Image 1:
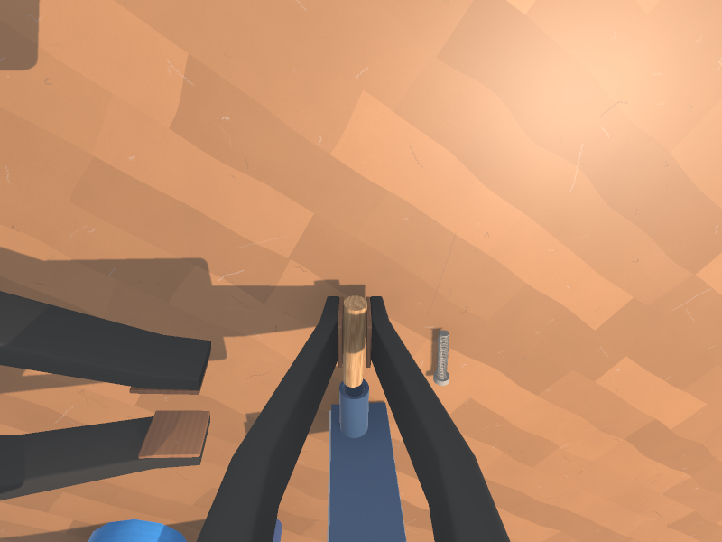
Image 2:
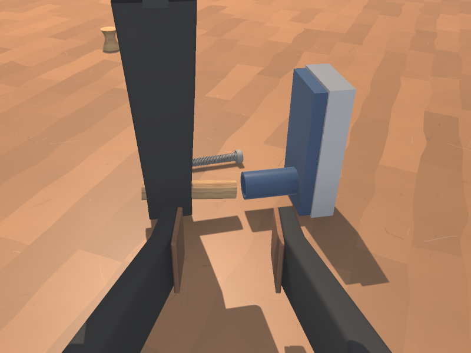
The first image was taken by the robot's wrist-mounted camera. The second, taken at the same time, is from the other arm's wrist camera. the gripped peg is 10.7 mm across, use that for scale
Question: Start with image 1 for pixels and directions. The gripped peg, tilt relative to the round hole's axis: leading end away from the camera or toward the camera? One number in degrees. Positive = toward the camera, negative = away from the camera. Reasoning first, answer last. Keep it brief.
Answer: Leading end at (352, 379)
50 mm back along its center line: (355, 307)
If it were straight, that would be at (352, 301)
The difference has a component of 5.6 px toward the camera
At about 1.22 px/mm, that's 5.6 / 1.22 = 4.6 mm
Its tail end leans asin(4.6 / 50) = 5° that way, so its leading end points away from the camera
Answer: -5
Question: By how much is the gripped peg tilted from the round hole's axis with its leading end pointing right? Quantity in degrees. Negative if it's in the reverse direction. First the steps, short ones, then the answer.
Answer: Leading end at (352, 379)
50 mm back along its center line: (355, 307)
If it were straight, that would be at (352, 301)
The difference has a component of 2.6 px right
At about 2.16 px/mm, that's 2.6 / 2.16 = 1.2 mm
Its tail end leans asin(1.2 / 50) = 1° that way, so its leading end points left
Answer: -1
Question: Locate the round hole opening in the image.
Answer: (354, 387)
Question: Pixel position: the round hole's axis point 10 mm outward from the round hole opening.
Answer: (354, 373)
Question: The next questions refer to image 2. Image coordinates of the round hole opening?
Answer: (243, 185)
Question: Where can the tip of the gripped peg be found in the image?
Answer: (235, 189)
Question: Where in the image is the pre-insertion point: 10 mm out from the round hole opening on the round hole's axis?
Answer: (226, 187)
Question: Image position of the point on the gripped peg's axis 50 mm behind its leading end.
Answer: (146, 190)
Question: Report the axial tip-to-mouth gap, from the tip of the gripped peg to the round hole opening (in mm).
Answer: 4.9 mm
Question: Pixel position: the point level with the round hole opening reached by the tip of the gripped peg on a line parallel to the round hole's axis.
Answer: (243, 188)
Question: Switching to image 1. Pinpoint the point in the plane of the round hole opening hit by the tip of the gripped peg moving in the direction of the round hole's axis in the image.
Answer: (352, 385)
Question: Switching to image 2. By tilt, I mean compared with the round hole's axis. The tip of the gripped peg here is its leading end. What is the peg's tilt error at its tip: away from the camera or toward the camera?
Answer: The tip is off by 2° away from the camera.
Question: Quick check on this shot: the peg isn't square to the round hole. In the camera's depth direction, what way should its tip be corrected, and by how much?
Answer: Toward the camera, 2°
